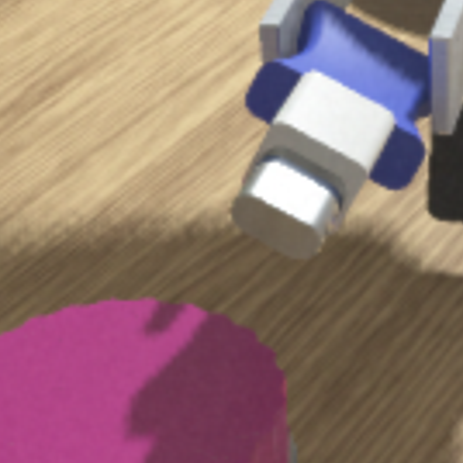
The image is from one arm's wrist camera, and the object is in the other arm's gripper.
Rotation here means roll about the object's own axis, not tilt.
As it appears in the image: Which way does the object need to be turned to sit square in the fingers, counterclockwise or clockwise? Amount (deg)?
Counterclockwise, 26 degrees
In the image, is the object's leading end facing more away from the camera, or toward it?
Toward
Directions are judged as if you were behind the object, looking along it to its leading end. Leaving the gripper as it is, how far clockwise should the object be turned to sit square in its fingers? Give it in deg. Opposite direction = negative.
26
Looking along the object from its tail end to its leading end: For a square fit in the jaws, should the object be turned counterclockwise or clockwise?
Clockwise
